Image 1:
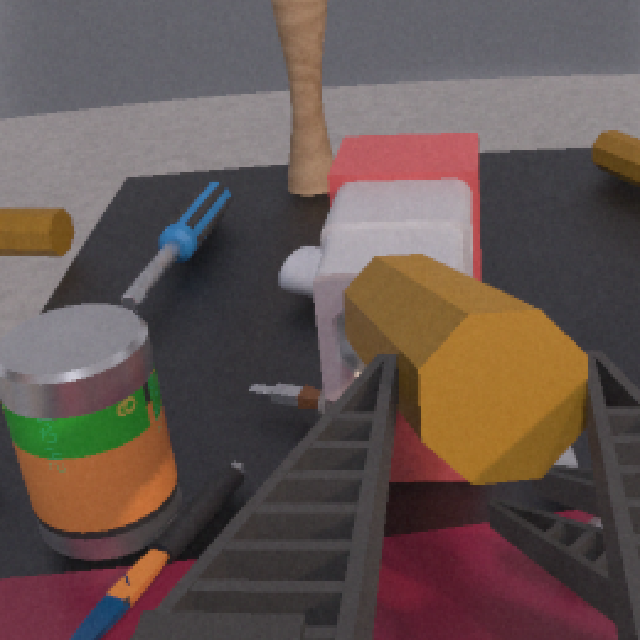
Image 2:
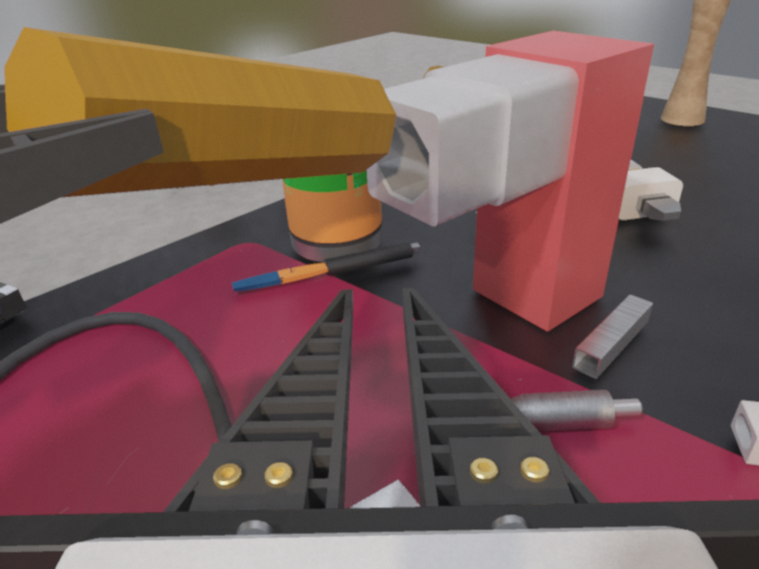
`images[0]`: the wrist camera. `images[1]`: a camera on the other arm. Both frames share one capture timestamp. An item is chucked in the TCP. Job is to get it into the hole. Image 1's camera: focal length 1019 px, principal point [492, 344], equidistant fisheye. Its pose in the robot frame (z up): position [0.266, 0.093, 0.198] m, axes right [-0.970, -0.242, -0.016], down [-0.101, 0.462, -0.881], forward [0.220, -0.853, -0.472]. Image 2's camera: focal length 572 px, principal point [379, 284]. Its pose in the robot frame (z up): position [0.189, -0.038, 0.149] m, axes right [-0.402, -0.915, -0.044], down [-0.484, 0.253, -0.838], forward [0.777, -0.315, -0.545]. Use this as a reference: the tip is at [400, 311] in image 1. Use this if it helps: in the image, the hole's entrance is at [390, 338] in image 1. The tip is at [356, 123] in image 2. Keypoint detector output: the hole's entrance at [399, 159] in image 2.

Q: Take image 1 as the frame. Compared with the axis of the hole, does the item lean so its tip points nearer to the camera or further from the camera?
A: Further
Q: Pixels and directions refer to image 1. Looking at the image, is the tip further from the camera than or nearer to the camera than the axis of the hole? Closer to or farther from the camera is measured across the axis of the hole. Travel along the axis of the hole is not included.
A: Nearer
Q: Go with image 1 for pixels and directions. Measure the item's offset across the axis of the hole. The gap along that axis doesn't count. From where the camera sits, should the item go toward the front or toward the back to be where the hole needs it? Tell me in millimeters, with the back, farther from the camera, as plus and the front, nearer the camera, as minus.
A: +17 mm
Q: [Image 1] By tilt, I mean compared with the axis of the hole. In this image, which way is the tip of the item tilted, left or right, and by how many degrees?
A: Left, 11 degrees
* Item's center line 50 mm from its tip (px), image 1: [453, 354]
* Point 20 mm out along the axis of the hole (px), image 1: [383, 380]
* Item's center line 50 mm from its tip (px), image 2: [207, 119]
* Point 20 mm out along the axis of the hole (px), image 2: [347, 177]
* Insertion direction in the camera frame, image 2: [0.78, -0.37, 0.50]
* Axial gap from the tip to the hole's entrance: 19 mm
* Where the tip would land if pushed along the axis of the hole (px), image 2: [408, 108]
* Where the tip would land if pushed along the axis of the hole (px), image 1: [405, 275]
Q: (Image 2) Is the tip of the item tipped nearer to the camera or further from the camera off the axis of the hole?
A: Further
